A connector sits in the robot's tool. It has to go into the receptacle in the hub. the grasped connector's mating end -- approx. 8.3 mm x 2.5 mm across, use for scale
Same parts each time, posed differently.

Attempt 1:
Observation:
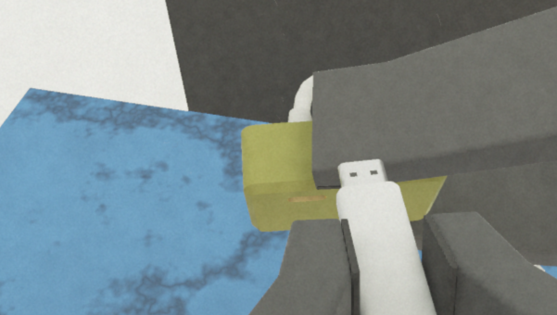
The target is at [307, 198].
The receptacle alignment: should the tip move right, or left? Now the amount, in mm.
Left, 11.2 mm
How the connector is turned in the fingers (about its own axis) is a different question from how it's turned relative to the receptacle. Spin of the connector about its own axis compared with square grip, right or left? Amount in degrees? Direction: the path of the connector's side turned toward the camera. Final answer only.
Left, 1°
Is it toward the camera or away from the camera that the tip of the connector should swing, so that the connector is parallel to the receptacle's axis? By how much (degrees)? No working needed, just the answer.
Toward, 17°
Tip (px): [360, 165]
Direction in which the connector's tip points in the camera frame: [-0.10, -0.75, 0.65]

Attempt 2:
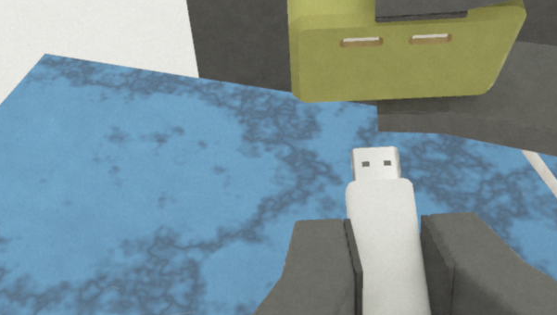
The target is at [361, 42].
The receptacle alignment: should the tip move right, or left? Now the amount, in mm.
0.0 mm
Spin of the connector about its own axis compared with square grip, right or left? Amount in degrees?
0°
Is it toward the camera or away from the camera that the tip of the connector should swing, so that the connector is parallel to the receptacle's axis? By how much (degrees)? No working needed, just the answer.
0°
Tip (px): [373, 150]
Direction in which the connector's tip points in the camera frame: [-0.05, -0.90, 0.42]

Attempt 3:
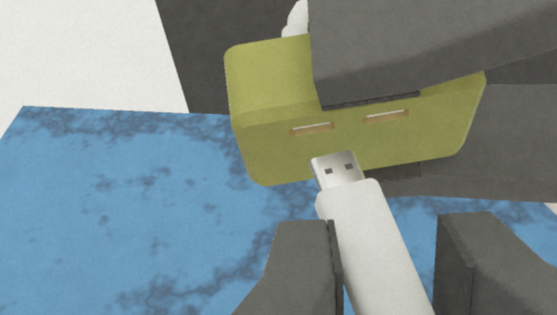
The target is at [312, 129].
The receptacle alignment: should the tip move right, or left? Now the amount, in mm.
Left, 2.3 mm
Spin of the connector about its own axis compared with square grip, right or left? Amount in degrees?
Right, 7°
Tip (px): [331, 156]
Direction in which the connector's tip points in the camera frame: [-0.31, -0.86, 0.41]

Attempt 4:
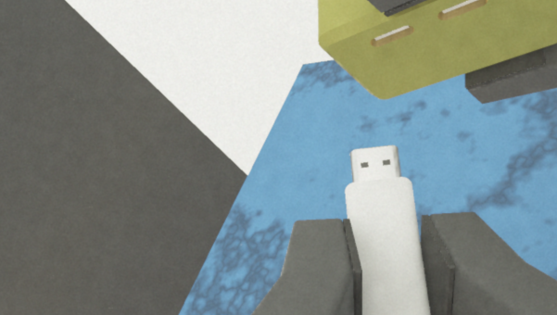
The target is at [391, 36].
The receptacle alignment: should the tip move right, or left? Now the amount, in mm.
Right, 4.3 mm
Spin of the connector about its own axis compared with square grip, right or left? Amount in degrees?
Left, 8°
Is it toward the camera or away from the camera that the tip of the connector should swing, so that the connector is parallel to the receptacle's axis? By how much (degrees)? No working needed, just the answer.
Toward, 3°
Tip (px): [373, 150]
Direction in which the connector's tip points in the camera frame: [-0.05, -0.90, 0.42]

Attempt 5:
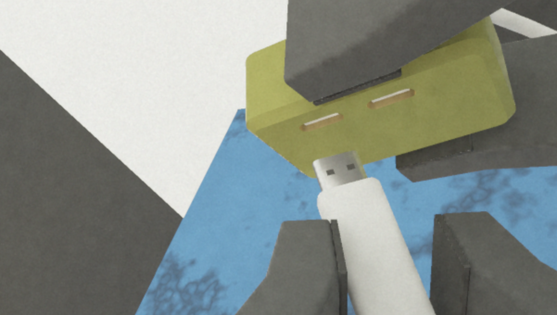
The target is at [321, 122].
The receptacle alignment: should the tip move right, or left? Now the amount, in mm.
Left, 1.8 mm
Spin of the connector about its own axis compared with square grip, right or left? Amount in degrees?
0°
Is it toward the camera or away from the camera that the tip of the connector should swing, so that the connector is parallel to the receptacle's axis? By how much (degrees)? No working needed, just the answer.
Toward, 3°
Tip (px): [334, 157]
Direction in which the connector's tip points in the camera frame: [-0.28, -0.84, 0.47]

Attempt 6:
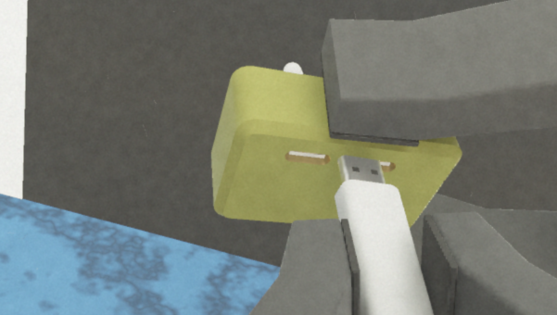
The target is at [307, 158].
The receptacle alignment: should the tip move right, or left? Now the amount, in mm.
Left, 8.7 mm
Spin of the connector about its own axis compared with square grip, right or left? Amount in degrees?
Right, 22°
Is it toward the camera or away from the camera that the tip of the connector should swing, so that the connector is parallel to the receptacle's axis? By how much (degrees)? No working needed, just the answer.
Away, 2°
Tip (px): [358, 161]
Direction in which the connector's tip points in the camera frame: [-0.12, -0.79, 0.60]

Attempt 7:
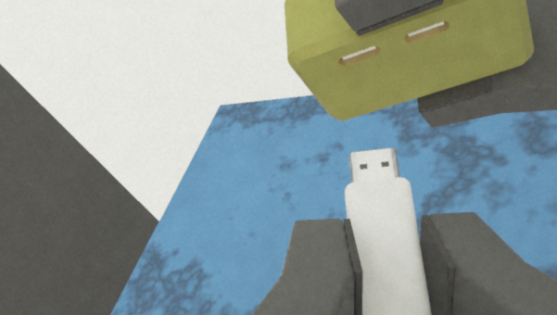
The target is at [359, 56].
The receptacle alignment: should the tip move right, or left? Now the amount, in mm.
0.0 mm
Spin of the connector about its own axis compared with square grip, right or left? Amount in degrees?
Left, 7°
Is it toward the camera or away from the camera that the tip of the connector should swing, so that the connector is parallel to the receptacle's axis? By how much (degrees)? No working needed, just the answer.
Toward, 3°
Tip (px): [372, 153]
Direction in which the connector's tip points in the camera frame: [-0.05, -0.87, 0.48]

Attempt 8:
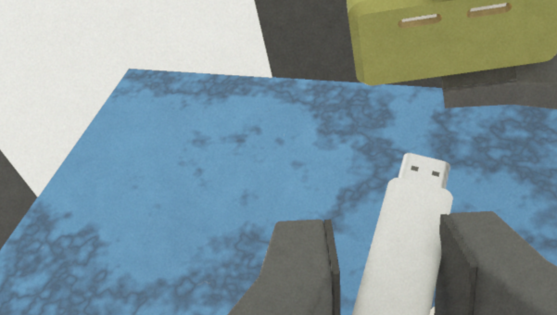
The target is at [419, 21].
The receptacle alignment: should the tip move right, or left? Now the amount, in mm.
Right, 2.8 mm
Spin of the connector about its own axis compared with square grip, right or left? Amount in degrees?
Right, 2°
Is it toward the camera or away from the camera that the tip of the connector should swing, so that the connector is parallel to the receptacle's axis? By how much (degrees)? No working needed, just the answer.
Toward, 14°
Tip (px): [427, 160]
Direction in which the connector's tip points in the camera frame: [0.30, -0.80, 0.53]
